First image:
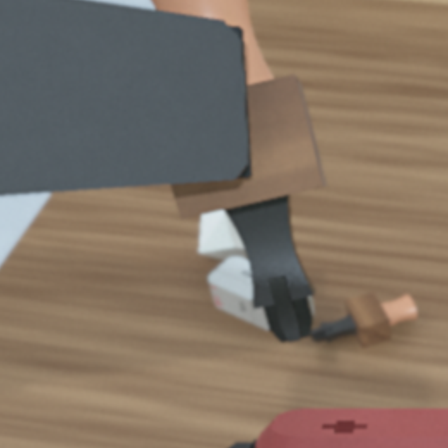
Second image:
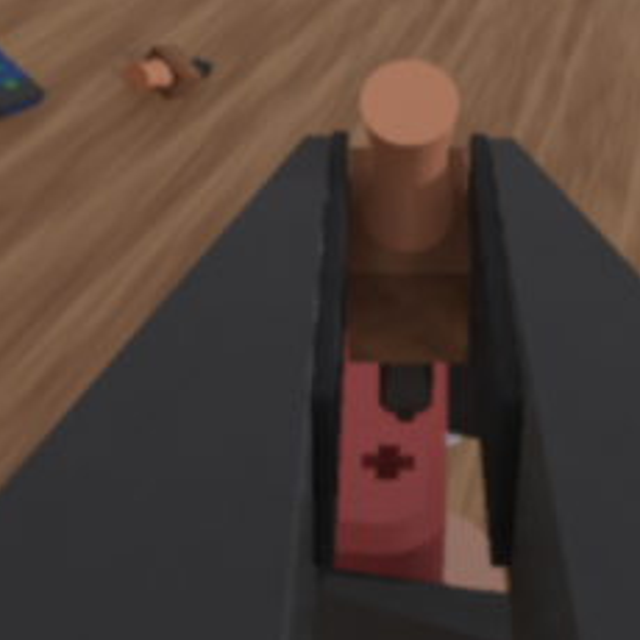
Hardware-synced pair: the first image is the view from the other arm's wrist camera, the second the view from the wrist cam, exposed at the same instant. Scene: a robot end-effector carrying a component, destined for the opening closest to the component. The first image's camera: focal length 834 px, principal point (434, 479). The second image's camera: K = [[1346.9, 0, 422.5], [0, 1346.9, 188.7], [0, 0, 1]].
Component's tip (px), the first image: (296, 338)
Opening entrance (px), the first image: (344, 426)
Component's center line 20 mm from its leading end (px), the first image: (249, 170)
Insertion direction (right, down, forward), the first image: [-0.01, 0.94, 0.35]
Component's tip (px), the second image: (405, 408)
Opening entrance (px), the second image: (388, 462)
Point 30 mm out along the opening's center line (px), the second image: (392, 226)
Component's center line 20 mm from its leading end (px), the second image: (407, 270)
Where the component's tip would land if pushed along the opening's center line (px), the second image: (403, 497)
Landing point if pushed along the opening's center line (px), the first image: (300, 430)

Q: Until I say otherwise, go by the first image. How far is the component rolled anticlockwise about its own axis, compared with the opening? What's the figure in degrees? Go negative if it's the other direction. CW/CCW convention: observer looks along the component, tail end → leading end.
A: 2

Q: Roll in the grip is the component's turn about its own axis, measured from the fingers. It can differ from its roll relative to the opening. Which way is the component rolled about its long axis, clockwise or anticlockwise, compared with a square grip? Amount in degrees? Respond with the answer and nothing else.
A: 0 deg

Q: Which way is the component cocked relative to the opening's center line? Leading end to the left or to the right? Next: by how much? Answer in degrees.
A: Right, 13 deg

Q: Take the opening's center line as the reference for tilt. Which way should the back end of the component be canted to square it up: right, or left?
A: It should be canted right.

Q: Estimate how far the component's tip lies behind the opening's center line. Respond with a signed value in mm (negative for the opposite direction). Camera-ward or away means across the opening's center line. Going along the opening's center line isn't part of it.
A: -1

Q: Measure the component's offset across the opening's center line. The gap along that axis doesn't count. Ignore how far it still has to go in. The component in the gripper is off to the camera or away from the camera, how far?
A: To the camera, 1 mm.

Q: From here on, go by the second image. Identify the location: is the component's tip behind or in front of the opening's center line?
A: In front

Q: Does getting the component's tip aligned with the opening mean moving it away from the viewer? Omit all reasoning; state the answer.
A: Yes
